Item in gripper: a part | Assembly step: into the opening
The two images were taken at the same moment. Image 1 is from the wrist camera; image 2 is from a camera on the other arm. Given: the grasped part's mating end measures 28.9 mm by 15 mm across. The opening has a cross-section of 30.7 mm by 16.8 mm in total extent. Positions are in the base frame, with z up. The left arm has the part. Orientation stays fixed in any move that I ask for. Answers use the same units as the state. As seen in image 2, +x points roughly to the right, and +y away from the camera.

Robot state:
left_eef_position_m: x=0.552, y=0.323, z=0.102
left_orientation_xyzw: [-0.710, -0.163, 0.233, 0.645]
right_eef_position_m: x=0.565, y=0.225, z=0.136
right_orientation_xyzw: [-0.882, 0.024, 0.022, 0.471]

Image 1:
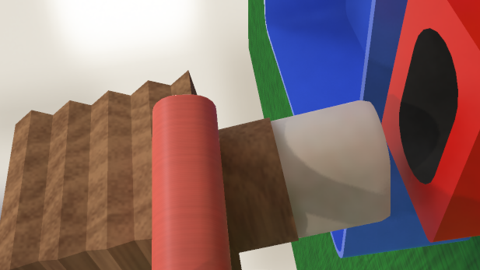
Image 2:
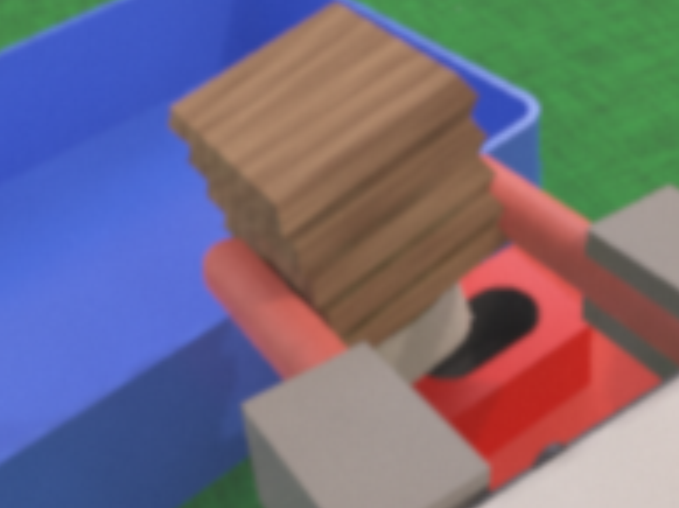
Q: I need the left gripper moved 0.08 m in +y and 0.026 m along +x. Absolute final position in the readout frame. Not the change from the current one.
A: x=0.578, y=0.403, z=0.102

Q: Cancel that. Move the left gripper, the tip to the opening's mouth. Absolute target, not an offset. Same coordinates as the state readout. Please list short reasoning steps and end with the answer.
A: Now at x=0.552, y=0.323, z=0.102
Move by x=0.014, y=0.007, z=-0.005
x: 0.552 + 0.014 = 0.566
y: 0.323 + 0.007 = 0.330
z: 0.102 - 0.005 = 0.097
=> x=0.566, y=0.330, z=0.097
